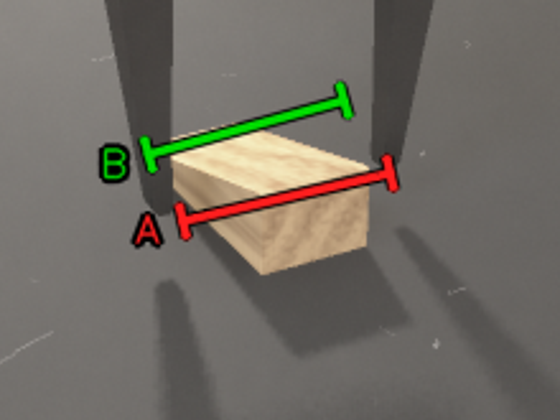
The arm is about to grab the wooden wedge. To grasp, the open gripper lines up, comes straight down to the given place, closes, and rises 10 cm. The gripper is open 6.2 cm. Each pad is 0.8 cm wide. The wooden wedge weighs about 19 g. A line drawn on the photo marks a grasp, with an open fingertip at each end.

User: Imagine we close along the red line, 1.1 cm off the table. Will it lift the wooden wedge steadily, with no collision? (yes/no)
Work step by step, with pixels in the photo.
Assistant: Open fingertips: (182, 221) and (390, 173)
Way in: clear.
The fingers overlap it by 1.0 cm from their tips.
Width at the pads: 3.1 cm
Once gripped, the pads press on it head-on.
Weight: about 19 g
Center of mass: (265, 188), 1.2 cm horizontally from the middle of where it's gripped
The pads can hold that.
Answer: yes
